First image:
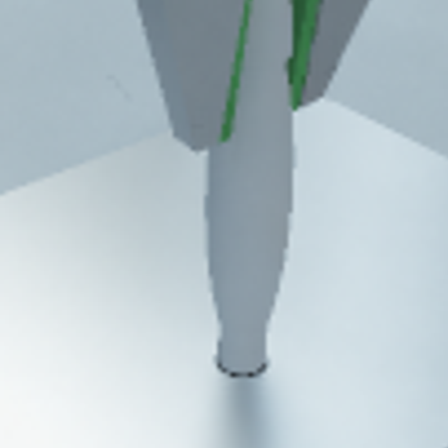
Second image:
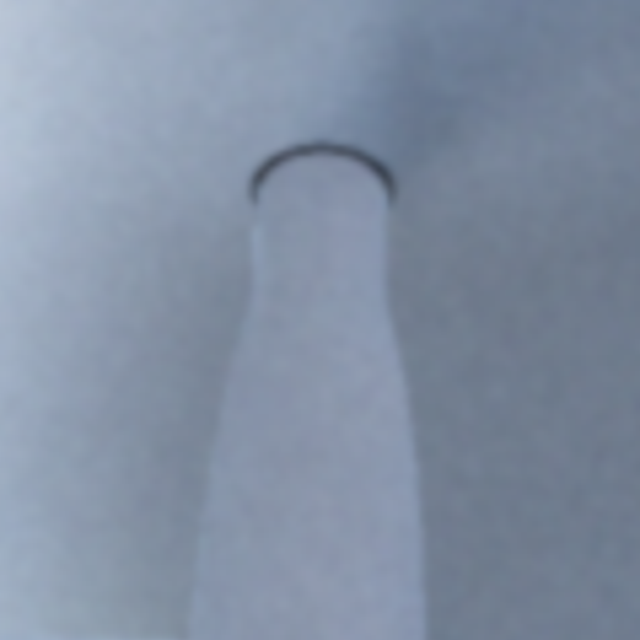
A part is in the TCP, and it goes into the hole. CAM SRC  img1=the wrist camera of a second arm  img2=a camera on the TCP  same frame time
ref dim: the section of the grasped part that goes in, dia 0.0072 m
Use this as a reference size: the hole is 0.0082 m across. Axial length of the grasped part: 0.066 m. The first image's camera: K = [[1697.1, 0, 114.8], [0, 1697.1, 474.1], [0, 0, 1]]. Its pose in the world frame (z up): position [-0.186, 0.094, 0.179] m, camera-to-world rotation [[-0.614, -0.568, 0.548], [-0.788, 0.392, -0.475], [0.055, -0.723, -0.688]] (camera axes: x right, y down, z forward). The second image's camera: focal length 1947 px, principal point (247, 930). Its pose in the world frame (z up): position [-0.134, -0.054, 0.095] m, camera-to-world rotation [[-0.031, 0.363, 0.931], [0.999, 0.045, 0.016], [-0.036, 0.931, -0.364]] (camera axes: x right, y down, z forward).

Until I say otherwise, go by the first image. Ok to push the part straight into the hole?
Yes. It's lined up and straight, so slide it straight in.
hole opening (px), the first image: (241, 361)
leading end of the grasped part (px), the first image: (241, 361)
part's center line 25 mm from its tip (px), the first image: (248, 216)
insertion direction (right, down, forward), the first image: [0.01, 0.78, 0.63]
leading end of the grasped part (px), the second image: (322, 193)
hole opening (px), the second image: (322, 190)
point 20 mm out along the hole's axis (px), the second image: (311, 512)
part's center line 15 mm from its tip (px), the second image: (314, 431)
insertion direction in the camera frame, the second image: [0.04, -0.96, 0.26]
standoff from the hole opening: 0 mm
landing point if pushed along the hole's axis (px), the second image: (322, 190)
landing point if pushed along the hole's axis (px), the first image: (241, 361)
